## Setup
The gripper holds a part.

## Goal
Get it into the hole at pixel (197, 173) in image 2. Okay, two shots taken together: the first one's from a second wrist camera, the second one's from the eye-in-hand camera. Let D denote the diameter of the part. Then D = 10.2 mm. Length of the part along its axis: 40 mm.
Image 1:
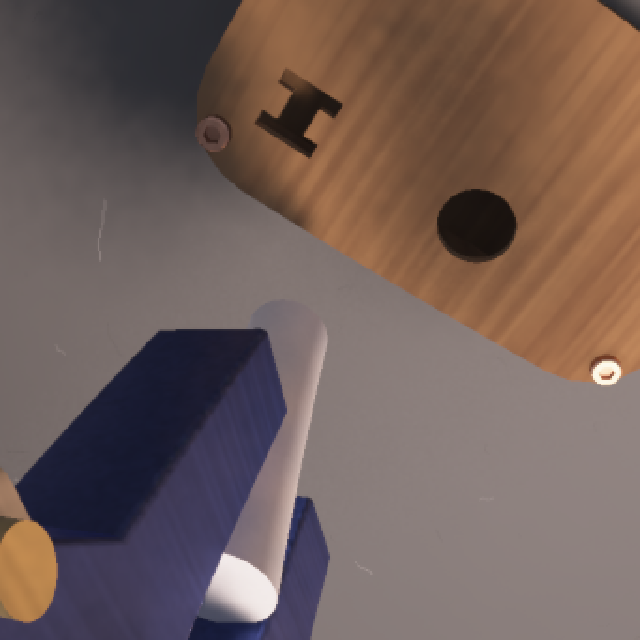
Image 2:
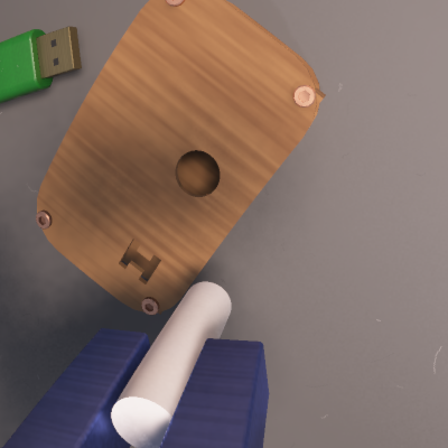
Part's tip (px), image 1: [287, 335]
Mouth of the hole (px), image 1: [476, 226]
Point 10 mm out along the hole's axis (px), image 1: [474, 257]
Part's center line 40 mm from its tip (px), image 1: [218, 586]
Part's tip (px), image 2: [208, 303]
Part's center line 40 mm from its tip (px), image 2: [145, 424]
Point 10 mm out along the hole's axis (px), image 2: [183, 184]
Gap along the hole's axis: 17 mm
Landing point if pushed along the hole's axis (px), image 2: [226, 270]
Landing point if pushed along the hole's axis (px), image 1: [315, 272]
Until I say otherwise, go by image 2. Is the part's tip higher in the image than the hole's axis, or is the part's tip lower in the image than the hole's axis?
Lower
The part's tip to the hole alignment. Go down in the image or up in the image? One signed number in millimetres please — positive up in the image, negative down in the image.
24
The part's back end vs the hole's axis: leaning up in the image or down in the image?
Up
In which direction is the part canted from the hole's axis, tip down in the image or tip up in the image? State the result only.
Down
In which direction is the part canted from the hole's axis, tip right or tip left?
Left
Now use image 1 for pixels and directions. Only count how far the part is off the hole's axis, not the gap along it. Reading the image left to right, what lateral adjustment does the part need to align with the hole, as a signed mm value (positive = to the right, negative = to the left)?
+20 mm
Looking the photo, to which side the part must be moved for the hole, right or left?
Right
